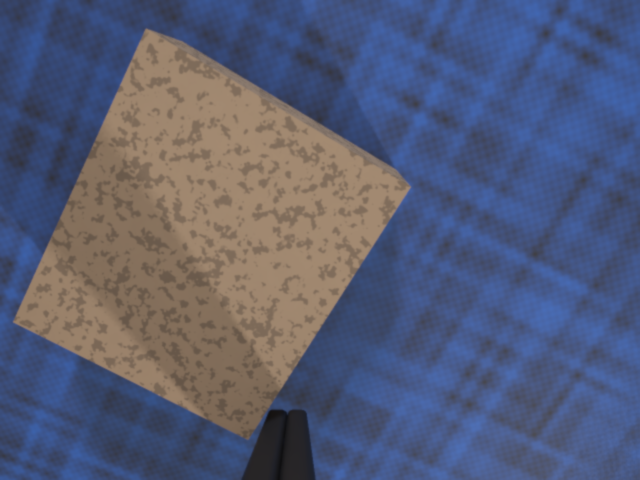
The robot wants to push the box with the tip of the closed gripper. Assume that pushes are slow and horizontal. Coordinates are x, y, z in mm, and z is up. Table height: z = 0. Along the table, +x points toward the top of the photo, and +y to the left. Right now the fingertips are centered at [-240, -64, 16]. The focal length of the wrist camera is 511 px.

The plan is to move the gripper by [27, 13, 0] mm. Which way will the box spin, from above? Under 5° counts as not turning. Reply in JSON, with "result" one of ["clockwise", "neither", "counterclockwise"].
{"result": "clockwise"}
